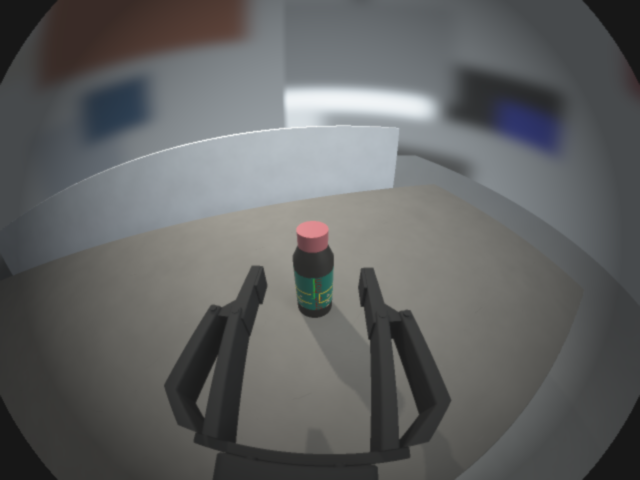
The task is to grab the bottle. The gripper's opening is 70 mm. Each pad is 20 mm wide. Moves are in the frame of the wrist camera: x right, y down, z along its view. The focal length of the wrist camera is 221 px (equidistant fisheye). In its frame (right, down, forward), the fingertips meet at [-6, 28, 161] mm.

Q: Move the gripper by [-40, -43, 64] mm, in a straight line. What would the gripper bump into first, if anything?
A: The bottle
